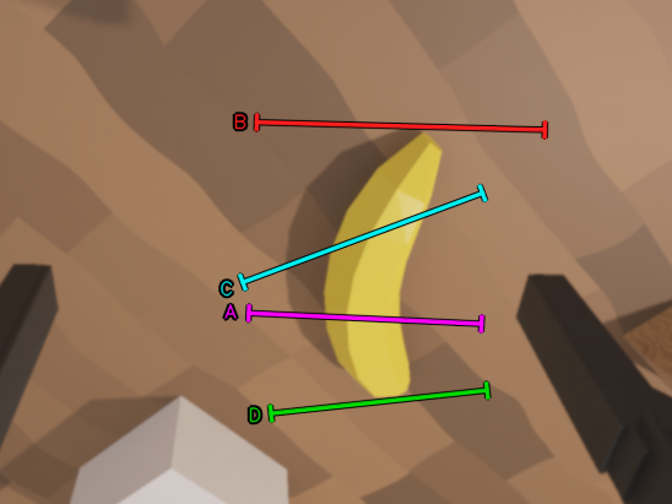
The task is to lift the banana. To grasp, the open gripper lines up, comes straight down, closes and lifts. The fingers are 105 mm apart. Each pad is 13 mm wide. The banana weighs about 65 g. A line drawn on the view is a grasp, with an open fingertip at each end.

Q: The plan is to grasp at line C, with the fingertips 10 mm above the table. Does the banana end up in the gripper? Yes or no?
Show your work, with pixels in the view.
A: Open fingertips: (242, 282) and (482, 193)
Way in: clear.
The fingers overlap it by 18 mm from their tips.
Width at the pads: 43 mm
Once gripped, the pads press on it about 5° from head-on.
Weight: about 65 g
Center of mass: (374, 290), 27 mm horizontally from the middle of where it's gripped
The pads can hold that.
Answer: Yes
